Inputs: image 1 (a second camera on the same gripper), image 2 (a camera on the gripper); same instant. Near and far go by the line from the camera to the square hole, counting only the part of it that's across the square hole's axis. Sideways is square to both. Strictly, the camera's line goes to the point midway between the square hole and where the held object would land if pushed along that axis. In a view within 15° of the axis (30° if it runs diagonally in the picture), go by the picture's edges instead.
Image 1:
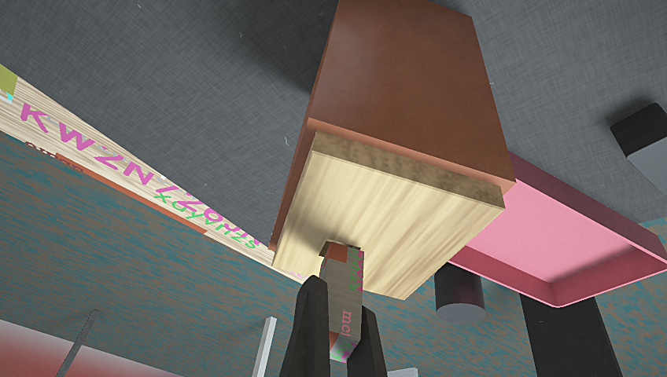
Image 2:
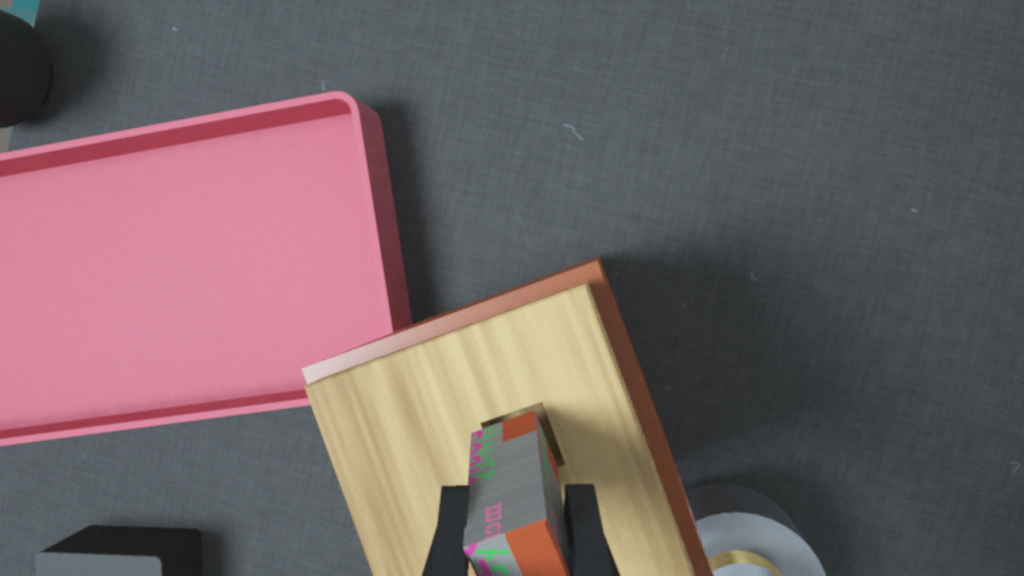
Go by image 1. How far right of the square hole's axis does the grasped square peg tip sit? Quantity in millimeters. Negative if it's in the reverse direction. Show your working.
Tip at [342, 257], square hole at [339, 251]
Gap along the axis ≈ 2.0 mm
Pushed straight in, it lands at [342, 252]
Its miss has a component of 3.7 px right
Scale that way ≈ 2.53 px/mm
Offset = 3.7 / 2.53 = 1.5 mm
Answer: +1.5
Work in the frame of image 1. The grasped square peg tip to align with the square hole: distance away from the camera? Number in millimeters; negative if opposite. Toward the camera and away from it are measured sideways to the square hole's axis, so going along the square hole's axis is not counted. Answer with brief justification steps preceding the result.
Image 1: tip at [342, 257], square hole at [339, 251]
Image 2: tip at [514, 448], square hole at [522, 443]
Let g be the gap along the axis, d the offset away from image 1's camera, and s the offset to the right in image 1
s ≈ 1.5 mm
In image 1 it looks 1.9 mm out along the axis: 0.85 g + 0.52 d = 1.9
In image 2 it looks -1.1 mm across the axis (right is positive): -0.83 d - 0.56 s = -1.1
Solving: g = 2.0 mm, d = 0.3 mm
Answer: -0.3
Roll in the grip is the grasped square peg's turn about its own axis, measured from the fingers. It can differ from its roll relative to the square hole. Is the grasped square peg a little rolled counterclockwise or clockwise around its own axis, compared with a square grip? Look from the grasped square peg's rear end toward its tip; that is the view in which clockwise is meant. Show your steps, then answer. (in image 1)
Across its tip, its midline runs from [327, 252] to [357, 261]
Square in the fingers, that would run from [330, 249] to [354, 265]
So it's rolled about 21° counterclockwise
Answer: Counterclockwise
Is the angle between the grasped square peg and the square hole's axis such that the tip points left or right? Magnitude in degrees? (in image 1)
0°
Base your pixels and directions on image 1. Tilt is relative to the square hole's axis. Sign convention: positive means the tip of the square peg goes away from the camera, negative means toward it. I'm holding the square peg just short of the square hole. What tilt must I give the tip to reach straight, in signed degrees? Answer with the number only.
-15
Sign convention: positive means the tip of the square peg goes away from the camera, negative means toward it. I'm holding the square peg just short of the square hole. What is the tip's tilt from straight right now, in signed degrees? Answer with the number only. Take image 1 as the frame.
15
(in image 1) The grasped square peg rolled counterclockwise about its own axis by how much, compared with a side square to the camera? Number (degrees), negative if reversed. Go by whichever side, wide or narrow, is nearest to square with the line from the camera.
-14
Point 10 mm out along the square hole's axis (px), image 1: [336, 274]
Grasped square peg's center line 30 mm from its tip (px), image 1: [335, 322]
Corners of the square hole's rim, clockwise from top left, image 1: [327, 238], [361, 247], [350, 264], [318, 255]
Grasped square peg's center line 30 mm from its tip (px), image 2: [519, 536]
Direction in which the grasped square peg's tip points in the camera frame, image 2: [-0.02, -0.25, 0.97]
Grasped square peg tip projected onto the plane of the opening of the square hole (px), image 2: [515, 446]
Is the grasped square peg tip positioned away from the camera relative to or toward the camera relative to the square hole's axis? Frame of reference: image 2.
Away
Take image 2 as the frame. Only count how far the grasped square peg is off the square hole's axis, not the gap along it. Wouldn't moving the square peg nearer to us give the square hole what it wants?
Yes
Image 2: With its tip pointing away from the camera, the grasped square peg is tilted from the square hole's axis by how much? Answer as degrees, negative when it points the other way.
-9
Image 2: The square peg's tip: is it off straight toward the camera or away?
Toward, by 9°.
